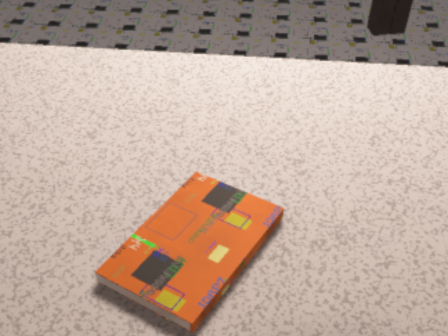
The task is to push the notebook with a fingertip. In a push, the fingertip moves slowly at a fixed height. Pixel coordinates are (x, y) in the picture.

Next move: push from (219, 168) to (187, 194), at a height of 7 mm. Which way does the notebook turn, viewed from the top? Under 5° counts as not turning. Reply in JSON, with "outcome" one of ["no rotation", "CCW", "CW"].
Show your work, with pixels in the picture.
In the picture, it goes mostly left.
The center of mass is at (194, 243).
The push's line passes above the center of mass.
Pushing left, above the center of mass, turns it counterclockwise.
Answer: {"outcome": "CCW"}
